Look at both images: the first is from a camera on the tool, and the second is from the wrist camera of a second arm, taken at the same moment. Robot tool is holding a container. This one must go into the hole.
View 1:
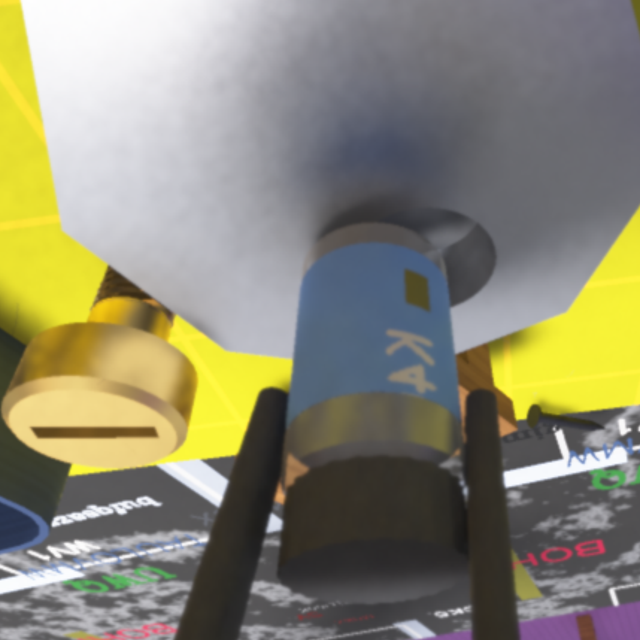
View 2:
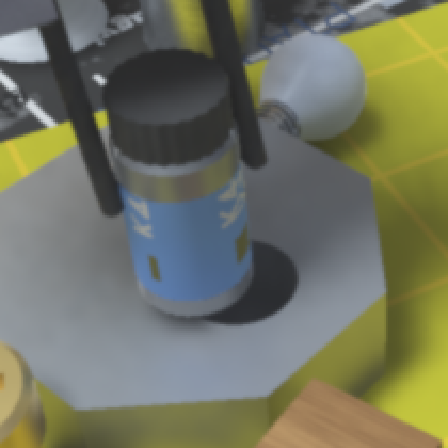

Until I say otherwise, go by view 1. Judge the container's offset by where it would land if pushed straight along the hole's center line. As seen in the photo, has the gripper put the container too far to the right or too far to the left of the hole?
It has put it too far to the left.
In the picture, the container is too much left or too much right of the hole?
Too much left
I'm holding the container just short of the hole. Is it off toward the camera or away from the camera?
It's off toward the camera.
